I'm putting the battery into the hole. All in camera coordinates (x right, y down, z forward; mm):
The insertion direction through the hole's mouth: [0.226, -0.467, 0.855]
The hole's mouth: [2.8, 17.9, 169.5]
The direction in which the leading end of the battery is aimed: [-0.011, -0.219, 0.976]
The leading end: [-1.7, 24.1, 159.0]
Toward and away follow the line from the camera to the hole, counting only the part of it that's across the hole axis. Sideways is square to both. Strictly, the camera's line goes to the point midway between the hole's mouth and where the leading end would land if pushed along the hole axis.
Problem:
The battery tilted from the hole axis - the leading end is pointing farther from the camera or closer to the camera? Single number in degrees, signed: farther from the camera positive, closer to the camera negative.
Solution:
+19
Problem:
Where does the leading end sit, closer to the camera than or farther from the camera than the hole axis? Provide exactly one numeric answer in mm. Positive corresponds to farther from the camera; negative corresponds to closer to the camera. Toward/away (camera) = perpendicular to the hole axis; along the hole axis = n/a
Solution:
+0.9
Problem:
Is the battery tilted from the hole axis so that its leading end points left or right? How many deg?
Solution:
Left, 8°
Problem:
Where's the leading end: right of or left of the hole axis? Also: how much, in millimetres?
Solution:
Left, 1.4 mm
